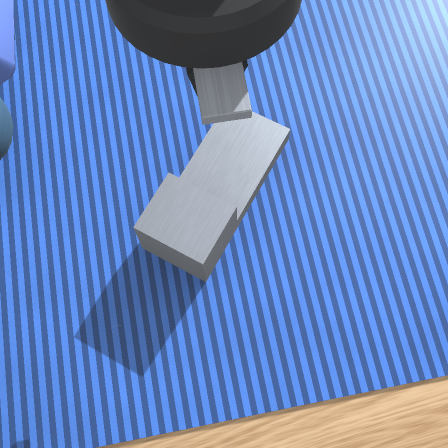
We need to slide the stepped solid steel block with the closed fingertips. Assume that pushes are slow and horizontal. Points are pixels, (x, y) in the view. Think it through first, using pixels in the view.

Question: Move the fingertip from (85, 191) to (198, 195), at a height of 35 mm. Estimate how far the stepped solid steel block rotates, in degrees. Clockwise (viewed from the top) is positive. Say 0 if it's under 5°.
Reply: Center of mass: (207, 200)
Looking along the push, its line passes 5 mm right of the center of mass.
Pushing on the right turns it counterclockwise.
Answer: -18
